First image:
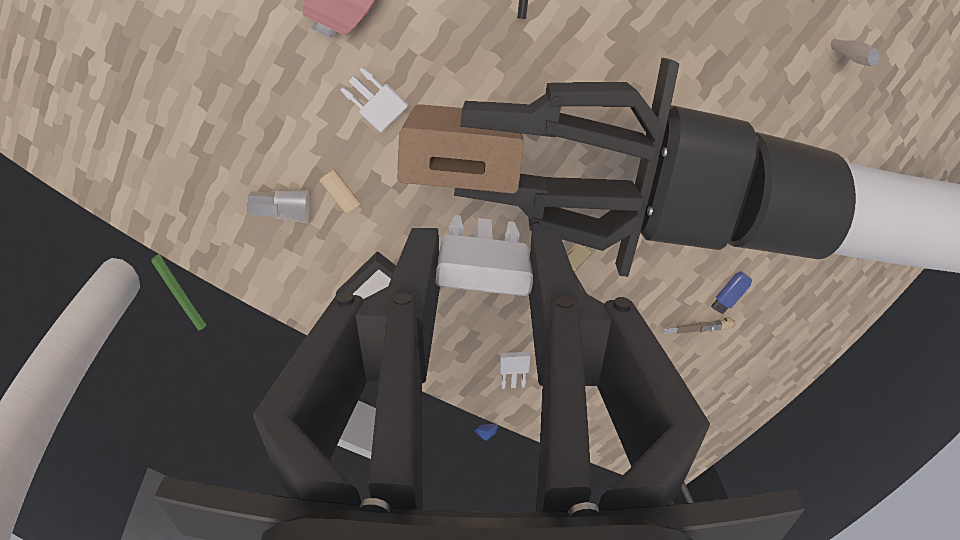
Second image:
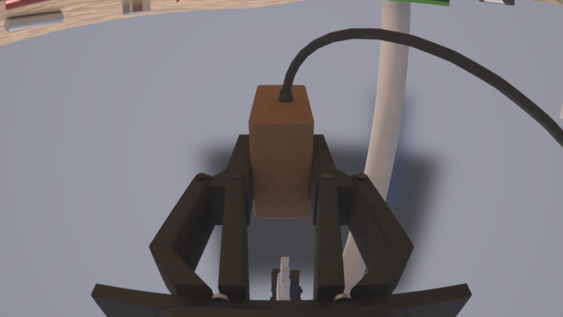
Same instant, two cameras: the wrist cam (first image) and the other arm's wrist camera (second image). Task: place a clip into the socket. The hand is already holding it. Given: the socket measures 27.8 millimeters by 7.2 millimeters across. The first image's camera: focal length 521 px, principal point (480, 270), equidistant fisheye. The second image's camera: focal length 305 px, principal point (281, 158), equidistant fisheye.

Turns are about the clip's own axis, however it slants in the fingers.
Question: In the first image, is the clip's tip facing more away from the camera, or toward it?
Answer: away

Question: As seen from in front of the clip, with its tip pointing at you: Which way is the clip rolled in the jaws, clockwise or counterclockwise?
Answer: counterclockwise

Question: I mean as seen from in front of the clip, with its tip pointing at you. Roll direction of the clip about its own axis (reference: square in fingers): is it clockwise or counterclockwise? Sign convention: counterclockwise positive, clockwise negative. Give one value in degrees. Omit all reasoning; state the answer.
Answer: 6

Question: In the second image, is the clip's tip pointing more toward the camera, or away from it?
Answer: toward

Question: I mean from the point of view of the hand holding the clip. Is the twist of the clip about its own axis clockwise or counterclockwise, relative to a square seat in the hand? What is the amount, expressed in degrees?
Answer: clockwise, 6°
